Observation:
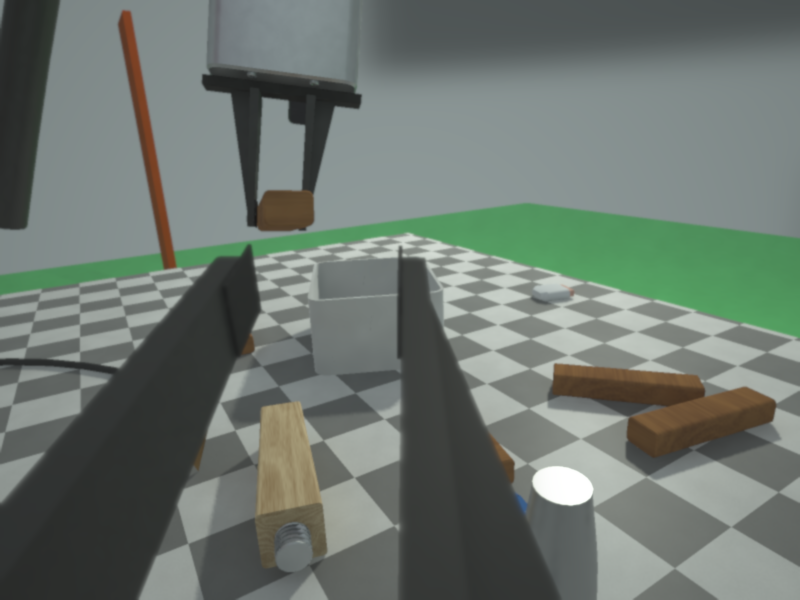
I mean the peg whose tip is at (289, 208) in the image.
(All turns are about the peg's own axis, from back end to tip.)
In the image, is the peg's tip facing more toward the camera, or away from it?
toward
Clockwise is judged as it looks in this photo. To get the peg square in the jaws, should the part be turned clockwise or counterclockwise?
clockwise
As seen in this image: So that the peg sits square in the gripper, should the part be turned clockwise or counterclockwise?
clockwise
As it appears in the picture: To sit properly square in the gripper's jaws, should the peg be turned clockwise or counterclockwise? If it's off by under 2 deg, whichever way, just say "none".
clockwise
